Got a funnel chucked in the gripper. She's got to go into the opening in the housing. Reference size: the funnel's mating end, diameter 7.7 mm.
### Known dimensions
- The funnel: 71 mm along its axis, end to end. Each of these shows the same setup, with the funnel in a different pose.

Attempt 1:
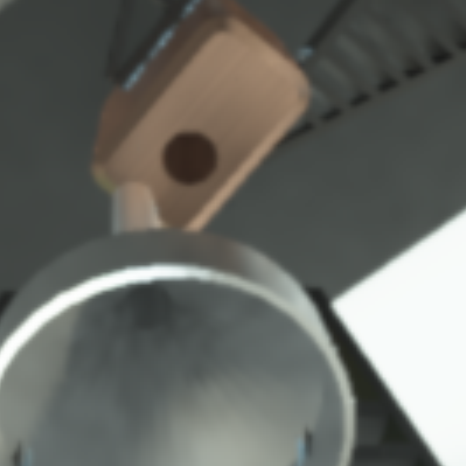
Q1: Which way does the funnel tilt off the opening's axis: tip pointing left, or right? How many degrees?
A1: 4° left
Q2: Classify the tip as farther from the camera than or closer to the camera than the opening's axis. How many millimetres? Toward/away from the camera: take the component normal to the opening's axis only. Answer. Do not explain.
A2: 6.5 mm farther
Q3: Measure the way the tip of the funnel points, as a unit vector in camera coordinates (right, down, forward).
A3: [-0.06, -0.39, 0.92]

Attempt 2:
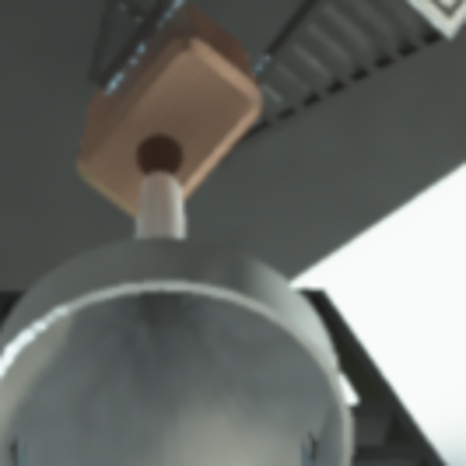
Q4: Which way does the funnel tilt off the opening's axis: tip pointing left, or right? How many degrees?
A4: 0°
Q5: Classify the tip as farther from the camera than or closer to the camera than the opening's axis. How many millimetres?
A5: 3.7 mm closer
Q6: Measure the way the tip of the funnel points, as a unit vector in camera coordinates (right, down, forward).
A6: [0.00, -0.42, 0.91]

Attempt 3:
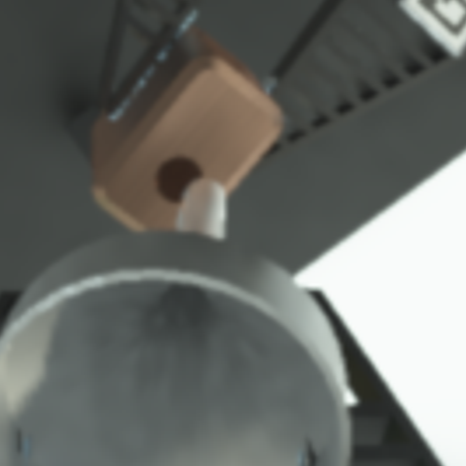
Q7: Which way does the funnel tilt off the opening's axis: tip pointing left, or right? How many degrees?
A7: 10° right
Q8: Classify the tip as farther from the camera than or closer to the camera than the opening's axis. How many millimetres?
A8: 3.0 mm closer
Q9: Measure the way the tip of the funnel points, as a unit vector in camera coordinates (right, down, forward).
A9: [0.10, -0.39, 0.91]

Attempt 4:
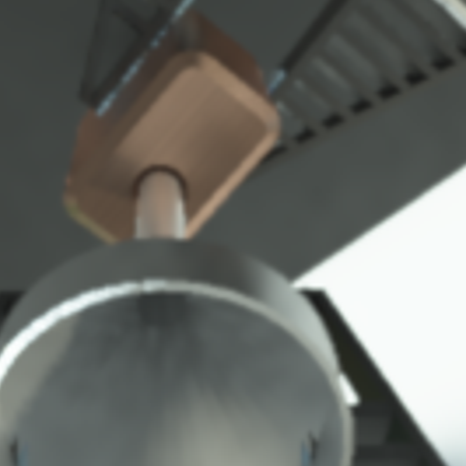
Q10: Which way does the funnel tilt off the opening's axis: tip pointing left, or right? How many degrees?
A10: 0°
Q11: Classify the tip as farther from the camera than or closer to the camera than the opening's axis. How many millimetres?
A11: 0.0 mm
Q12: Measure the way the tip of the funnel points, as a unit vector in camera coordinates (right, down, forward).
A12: [0.00, -0.42, 0.91]

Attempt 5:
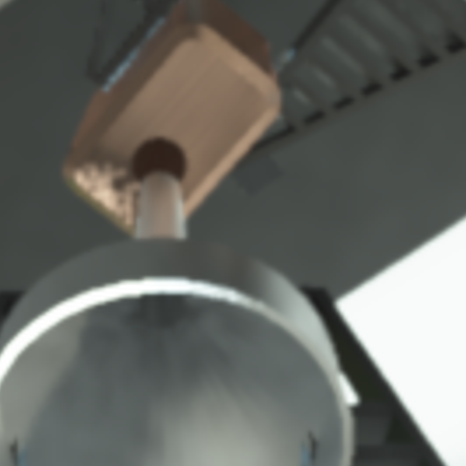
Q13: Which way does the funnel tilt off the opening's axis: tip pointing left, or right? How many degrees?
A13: 3° left
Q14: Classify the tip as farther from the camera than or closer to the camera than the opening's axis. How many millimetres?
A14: 4.2 mm farther
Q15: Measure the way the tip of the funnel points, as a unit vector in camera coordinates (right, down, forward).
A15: [0.00, -0.42, 0.91]

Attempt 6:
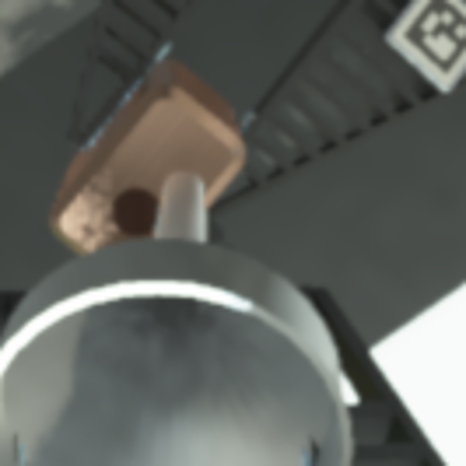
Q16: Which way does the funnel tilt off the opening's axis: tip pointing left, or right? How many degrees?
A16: 2° right
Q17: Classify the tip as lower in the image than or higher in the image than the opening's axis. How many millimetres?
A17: 7.8 mm higher
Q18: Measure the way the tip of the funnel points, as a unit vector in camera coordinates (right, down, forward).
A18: [0.05, -0.42, 0.90]

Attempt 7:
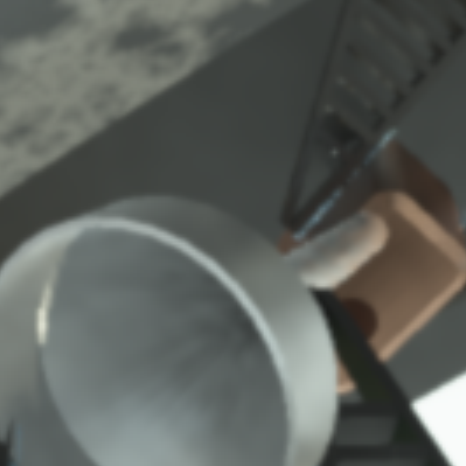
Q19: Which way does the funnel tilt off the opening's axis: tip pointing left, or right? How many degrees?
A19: 19° right
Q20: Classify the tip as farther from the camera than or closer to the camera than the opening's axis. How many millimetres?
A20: 16.0 mm closer
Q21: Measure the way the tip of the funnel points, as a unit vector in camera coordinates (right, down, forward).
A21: [0.50, -0.26, 0.83]

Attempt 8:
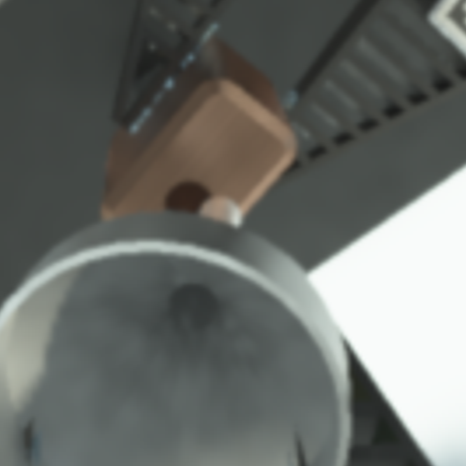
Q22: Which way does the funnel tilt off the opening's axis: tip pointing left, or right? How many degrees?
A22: 7° right
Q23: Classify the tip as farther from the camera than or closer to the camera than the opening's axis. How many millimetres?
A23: 4.0 mm closer
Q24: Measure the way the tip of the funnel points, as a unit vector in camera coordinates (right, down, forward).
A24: [0.14, -0.33, 0.93]
